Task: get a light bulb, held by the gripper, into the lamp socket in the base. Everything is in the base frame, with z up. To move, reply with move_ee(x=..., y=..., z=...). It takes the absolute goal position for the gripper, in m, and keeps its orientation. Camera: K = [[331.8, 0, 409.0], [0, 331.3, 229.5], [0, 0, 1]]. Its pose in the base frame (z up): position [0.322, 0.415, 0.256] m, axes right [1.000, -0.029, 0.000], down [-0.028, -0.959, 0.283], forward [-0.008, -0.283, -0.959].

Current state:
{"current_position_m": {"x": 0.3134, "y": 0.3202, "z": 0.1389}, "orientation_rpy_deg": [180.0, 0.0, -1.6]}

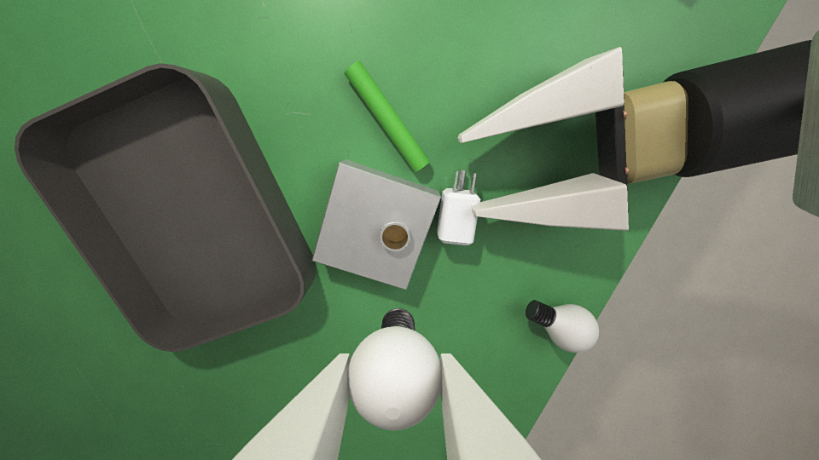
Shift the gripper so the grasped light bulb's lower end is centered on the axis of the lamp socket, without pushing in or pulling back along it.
move_ee(x=0.3096, y=0.3438, z=0.1389)

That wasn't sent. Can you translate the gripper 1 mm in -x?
move_ee(x=0.3124, y=0.3202, z=0.1389)
